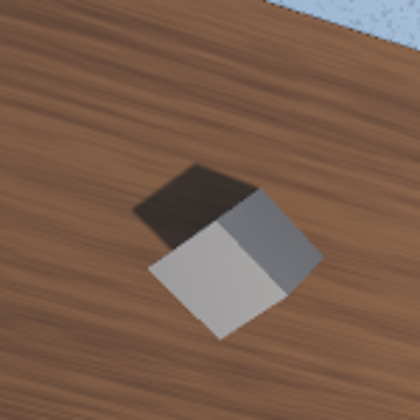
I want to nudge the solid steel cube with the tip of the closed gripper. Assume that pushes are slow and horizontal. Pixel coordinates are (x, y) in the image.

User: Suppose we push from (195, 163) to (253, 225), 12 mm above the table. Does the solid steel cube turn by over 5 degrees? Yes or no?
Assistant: Yes
